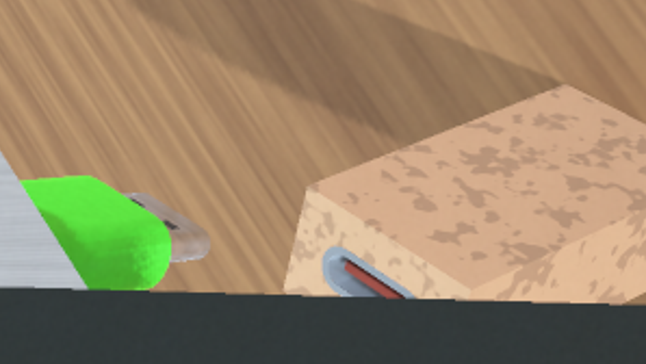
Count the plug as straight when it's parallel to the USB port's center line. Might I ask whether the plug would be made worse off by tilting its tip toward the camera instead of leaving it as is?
No

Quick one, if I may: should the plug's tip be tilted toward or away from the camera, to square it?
Toward

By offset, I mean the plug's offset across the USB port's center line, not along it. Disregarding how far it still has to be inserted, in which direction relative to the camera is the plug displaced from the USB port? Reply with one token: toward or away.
away

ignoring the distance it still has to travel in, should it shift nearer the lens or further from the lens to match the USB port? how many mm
nearer the lens, 10.5 mm

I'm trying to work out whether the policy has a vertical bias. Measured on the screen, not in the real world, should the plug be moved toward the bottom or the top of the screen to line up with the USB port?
Bottom

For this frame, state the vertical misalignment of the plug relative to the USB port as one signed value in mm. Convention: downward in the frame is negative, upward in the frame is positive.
+10.6 mm

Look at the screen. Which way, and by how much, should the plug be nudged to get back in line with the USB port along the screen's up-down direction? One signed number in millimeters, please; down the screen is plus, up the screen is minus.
+10.6 mm

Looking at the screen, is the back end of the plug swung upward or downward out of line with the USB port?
upward

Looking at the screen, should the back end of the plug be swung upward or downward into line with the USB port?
downward

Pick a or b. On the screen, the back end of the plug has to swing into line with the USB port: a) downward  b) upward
a
